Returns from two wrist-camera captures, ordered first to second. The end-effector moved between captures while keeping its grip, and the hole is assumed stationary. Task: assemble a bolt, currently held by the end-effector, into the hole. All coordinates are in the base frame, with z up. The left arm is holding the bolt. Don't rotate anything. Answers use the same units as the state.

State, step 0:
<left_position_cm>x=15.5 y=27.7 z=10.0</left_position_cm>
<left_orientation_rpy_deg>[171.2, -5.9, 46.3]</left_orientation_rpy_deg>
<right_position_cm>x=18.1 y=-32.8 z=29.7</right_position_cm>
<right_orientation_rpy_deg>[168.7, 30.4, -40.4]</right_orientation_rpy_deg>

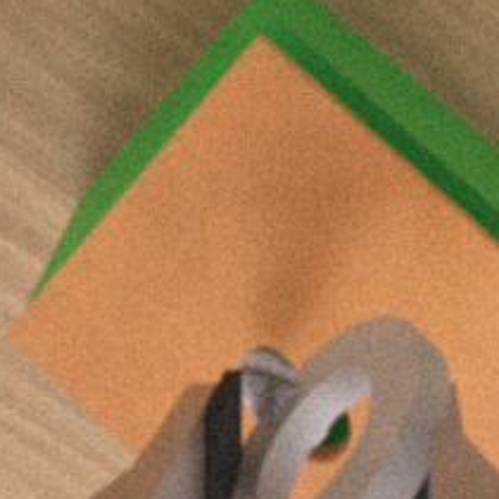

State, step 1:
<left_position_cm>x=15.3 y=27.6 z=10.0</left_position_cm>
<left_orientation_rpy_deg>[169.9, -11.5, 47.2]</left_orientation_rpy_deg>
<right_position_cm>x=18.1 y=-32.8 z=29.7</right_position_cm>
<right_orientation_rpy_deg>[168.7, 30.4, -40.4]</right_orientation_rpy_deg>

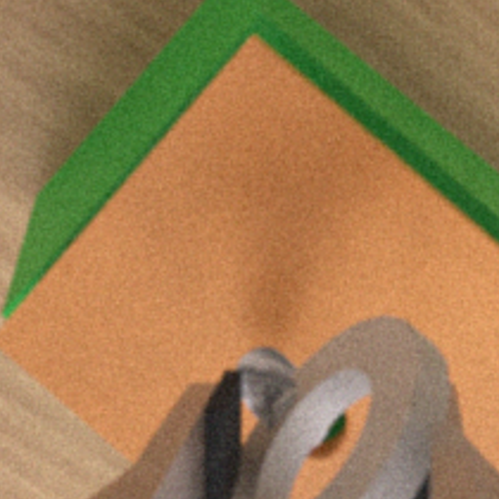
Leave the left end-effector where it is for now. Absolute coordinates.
x=15.3 y=27.6 z=10.0
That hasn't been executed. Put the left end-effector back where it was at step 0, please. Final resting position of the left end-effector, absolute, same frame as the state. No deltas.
x=15.5 y=27.7 z=10.0
